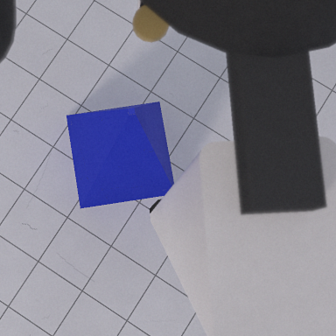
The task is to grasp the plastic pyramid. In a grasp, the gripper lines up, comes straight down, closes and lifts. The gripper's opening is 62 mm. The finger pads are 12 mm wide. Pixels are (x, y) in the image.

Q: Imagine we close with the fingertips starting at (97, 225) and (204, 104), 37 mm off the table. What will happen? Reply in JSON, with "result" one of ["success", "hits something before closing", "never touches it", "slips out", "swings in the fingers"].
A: {"result": "slips out"}
